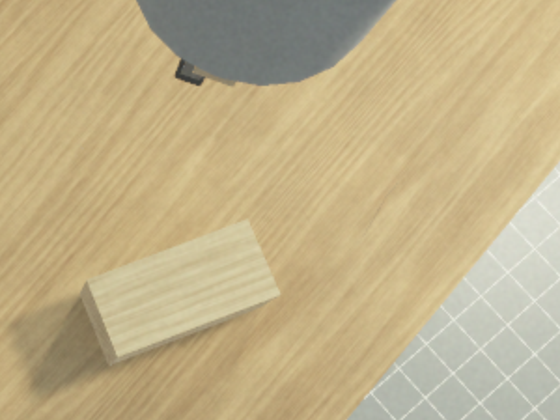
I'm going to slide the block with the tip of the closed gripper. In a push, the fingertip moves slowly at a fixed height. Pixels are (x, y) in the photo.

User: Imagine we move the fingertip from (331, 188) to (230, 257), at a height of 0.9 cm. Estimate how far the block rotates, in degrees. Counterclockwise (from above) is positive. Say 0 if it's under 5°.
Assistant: 0
